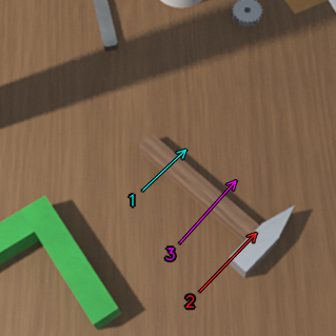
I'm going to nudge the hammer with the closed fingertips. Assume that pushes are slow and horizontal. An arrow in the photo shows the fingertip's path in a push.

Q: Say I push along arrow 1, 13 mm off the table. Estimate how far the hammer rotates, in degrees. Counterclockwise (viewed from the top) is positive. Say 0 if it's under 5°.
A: -17
